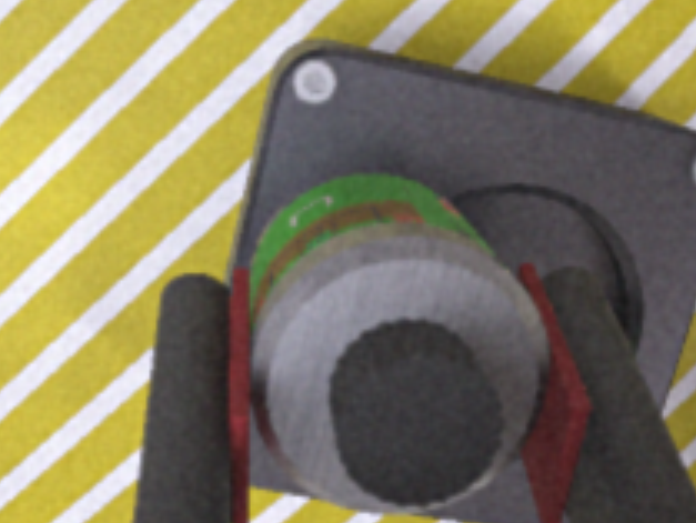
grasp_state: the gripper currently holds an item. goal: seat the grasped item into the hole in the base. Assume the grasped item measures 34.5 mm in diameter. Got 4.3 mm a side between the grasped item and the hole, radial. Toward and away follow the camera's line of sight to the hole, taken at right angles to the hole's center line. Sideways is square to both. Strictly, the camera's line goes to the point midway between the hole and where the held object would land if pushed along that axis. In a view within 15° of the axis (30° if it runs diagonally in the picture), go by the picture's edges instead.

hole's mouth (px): [504, 329]
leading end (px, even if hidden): [363, 277]
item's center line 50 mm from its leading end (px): [410, 406]
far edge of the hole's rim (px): [560, 432]
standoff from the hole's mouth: 1 mm
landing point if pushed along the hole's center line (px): [362, 275]
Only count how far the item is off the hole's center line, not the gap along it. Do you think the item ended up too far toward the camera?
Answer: Yes
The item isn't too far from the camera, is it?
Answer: No, it isn't.
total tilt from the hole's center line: 0°
